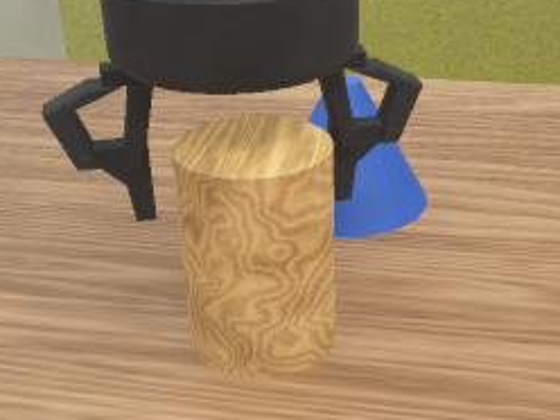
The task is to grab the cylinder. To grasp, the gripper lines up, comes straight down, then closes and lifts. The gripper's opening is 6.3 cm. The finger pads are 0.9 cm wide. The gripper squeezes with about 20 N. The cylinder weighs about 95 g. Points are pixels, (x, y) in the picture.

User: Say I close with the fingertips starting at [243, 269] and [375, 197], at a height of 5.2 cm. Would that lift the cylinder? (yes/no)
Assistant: no
